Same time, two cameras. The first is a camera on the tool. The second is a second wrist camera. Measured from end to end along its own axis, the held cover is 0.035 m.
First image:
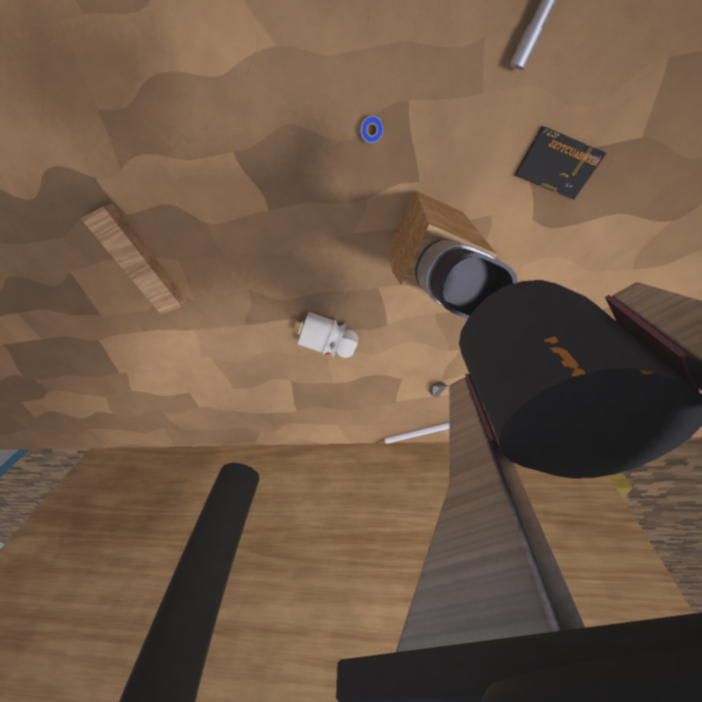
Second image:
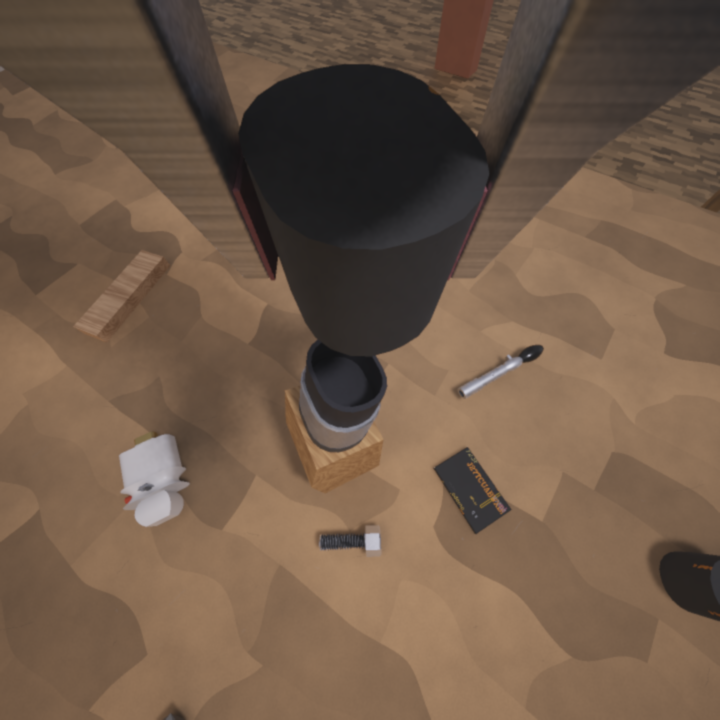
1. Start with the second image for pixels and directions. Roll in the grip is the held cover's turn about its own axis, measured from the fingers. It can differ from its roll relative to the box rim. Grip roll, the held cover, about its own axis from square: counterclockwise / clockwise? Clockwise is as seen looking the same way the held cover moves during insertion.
counterclockwise
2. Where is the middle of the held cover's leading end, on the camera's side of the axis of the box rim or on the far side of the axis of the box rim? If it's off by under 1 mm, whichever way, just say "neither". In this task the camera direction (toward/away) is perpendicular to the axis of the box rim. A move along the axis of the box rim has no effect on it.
camera's side
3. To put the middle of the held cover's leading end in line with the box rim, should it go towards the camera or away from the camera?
away
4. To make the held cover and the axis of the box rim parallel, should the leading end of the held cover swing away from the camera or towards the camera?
towards
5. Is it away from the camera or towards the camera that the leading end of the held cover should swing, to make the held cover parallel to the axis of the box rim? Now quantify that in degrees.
towards, 12°
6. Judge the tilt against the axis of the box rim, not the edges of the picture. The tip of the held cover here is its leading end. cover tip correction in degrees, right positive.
-8
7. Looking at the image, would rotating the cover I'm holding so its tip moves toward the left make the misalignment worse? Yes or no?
No
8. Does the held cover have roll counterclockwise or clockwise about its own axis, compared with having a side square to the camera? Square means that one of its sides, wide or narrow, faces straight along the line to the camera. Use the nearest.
counterclockwise
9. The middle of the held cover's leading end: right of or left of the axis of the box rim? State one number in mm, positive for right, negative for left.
-3.1
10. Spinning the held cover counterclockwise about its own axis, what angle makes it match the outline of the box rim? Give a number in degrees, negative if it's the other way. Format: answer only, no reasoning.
0
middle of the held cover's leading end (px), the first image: (527, 335)
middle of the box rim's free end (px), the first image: (478, 289)
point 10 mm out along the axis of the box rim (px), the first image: (487, 295)
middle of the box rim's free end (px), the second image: (346, 369)
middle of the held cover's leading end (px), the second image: (359, 282)
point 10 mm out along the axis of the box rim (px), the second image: (351, 355)
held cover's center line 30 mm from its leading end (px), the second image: (359, 171)
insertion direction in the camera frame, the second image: [-0.18, 0.52, 0.84]
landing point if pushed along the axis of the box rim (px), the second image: (337, 371)
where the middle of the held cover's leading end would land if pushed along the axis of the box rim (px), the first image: (472, 296)
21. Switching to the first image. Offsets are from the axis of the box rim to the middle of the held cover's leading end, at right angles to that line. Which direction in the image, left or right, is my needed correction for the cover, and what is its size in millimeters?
Right, 1.7 mm
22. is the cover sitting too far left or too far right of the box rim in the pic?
too far left
